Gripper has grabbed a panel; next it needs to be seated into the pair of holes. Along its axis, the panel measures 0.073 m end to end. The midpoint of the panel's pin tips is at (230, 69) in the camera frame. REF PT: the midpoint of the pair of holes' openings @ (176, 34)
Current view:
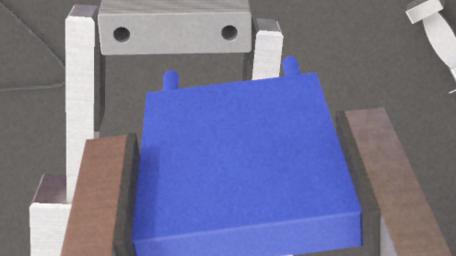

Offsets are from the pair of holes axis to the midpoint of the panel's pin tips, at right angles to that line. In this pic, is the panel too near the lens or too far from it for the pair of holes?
Too near
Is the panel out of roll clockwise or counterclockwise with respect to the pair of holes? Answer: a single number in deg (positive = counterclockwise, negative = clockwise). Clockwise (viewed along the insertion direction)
6.1
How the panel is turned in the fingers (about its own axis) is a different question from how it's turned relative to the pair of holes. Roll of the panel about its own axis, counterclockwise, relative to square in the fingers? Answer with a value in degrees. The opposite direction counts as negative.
1.0
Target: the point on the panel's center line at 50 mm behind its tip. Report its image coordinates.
(242, 174)
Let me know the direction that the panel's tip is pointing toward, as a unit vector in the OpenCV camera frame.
[-0.11, -0.52, 0.85]
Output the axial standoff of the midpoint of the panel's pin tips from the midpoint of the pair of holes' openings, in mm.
28 mm
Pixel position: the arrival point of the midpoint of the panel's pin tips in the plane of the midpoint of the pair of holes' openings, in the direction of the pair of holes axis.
(226, 27)
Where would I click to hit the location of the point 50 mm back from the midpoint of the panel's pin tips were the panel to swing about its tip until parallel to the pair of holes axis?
(242, 174)
